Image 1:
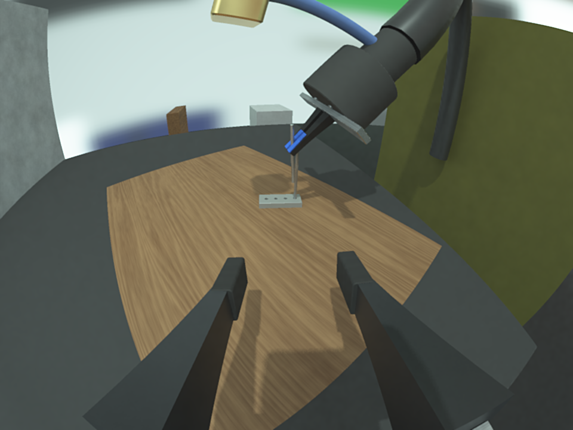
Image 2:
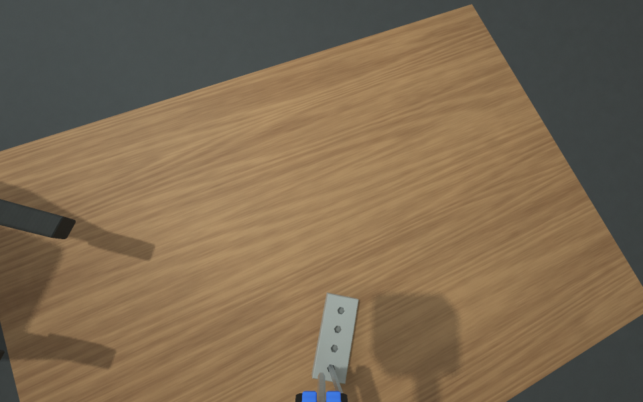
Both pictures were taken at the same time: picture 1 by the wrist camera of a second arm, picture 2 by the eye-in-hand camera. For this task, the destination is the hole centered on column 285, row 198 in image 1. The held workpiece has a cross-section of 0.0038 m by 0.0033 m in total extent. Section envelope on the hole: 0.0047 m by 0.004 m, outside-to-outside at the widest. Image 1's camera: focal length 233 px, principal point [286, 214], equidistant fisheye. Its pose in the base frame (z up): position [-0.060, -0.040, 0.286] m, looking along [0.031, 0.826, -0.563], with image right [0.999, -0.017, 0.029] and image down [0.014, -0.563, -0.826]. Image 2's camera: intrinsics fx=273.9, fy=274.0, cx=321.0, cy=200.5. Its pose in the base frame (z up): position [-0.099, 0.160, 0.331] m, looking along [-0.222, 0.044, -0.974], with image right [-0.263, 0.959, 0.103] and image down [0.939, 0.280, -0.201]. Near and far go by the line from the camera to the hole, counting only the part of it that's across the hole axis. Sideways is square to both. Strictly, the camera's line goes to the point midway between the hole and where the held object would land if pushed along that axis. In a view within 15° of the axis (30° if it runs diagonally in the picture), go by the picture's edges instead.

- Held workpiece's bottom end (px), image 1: [293, 182]
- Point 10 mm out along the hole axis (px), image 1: [285, 190]
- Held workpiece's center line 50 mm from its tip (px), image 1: [292, 140]
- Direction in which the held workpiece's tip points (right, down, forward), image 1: [0.03, 0.75, 0.66]
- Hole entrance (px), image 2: [334, 348]
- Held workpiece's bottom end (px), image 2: [321, 375]
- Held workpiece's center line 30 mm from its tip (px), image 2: [321, 398]
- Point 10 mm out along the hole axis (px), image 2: [337, 354]
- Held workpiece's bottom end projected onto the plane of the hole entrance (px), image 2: [317, 358]
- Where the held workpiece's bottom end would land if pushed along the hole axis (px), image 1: [292, 202]
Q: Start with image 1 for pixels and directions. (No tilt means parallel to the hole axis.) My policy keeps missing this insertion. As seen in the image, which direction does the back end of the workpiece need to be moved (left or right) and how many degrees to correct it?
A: Right, 3 degrees
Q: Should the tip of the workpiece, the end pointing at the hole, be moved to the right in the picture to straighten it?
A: No
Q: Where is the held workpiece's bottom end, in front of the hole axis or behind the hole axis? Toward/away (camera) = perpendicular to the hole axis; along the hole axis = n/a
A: In front
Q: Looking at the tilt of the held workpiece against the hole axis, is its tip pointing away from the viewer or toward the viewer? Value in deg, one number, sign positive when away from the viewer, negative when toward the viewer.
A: 7
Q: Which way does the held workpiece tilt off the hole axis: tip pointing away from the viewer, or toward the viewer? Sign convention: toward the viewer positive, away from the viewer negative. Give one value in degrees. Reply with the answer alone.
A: -7
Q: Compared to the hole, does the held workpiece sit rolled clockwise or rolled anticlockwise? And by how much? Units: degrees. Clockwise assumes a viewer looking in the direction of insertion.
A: Hard to tell from this view: somewhere between 3° clockwise and 36° anticlockwise. I'd look again from closer, or from another side.
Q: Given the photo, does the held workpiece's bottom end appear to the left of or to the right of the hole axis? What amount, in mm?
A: Right, 8.2 mm
